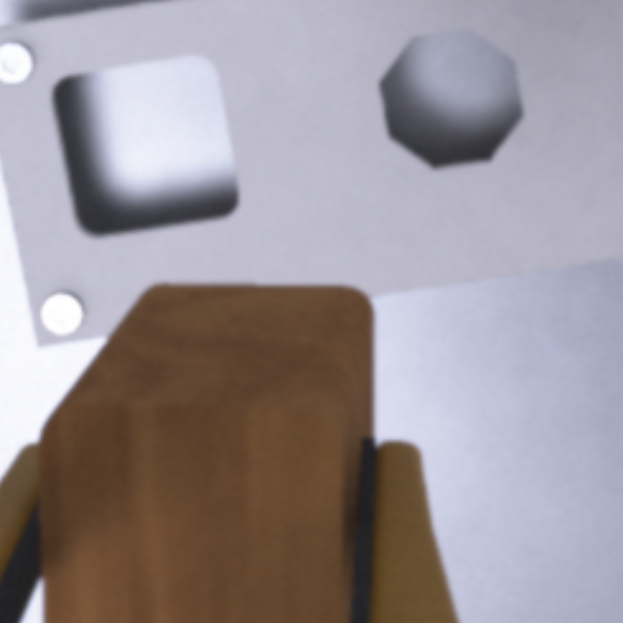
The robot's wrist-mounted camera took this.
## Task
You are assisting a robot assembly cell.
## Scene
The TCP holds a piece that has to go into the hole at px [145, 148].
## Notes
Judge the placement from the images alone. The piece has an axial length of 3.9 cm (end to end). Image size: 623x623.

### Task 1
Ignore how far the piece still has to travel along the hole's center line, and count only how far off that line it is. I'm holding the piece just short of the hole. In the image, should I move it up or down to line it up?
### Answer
up

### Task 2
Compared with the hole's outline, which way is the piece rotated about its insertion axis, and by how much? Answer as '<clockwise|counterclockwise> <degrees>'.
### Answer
clockwise 9

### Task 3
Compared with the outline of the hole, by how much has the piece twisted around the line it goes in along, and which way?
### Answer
Clockwise, 9°.

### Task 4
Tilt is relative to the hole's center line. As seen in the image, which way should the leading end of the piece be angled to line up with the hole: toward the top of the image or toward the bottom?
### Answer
top

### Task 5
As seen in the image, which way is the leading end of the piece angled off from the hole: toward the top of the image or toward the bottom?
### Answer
bottom

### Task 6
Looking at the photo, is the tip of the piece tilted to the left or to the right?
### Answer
To the right.

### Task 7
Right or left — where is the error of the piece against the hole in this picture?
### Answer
Right
